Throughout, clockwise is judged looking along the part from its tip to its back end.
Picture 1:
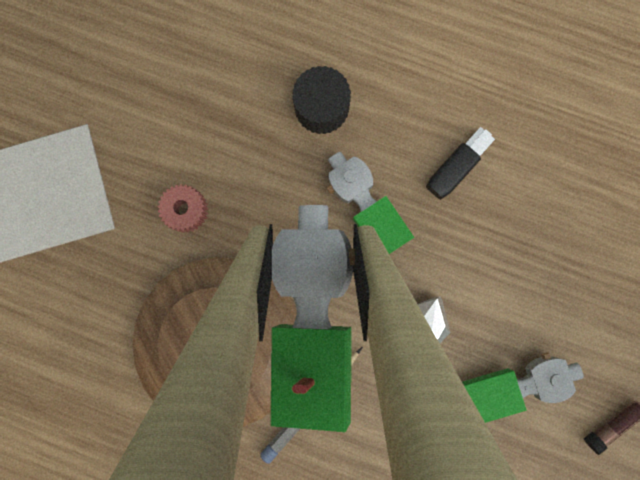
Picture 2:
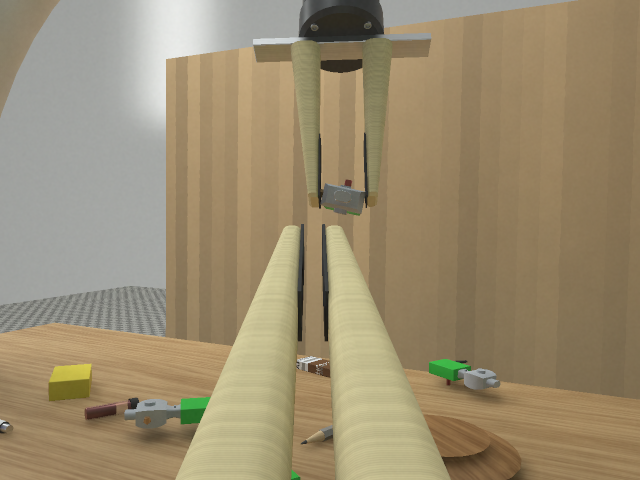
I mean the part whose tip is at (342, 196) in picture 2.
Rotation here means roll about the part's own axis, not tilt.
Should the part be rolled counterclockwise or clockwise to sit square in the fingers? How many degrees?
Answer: Counterclockwise, 13.1°
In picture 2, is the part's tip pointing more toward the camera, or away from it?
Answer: Toward
